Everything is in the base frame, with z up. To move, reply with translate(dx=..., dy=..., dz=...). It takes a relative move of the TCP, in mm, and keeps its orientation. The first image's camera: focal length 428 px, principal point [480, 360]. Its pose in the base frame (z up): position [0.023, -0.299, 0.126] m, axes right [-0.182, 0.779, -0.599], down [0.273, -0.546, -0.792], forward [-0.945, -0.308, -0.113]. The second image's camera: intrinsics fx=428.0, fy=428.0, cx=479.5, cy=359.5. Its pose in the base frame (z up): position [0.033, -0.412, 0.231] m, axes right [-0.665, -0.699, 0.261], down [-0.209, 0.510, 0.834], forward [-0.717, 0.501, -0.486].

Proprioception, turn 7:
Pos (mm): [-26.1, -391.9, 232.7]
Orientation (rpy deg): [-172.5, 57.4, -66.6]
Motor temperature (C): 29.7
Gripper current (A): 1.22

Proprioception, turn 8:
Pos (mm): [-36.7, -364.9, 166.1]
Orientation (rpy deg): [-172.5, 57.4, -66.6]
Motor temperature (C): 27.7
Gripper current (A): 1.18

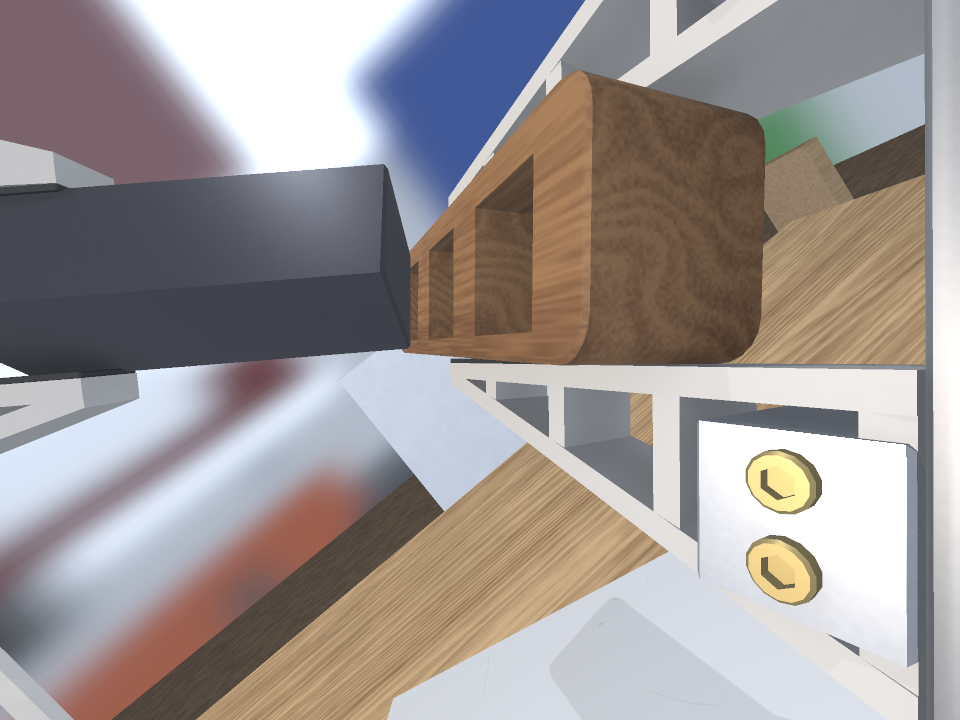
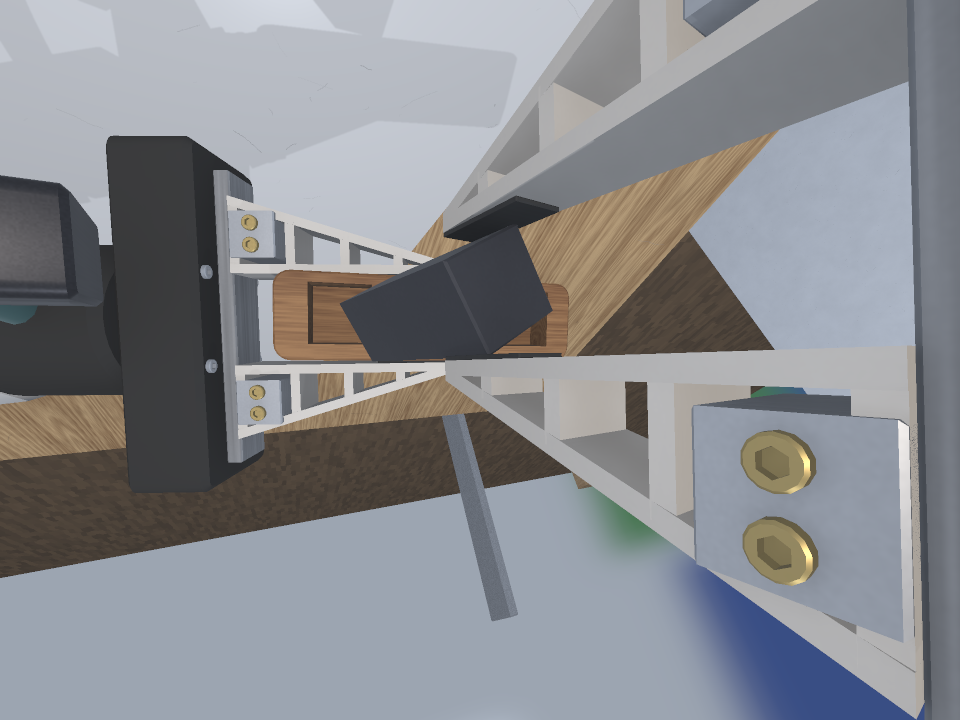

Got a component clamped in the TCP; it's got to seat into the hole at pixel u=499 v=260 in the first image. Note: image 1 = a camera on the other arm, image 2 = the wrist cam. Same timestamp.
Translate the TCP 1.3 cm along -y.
translate(dx=0.0, dy=-13.0, dz=0.0)
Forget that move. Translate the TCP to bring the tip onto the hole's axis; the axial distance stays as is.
translate(dx=12.2, dy=6.8, dz=-2.8)
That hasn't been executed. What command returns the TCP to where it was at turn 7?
translate(dx=10.6, dy=-27.0, dz=66.6)
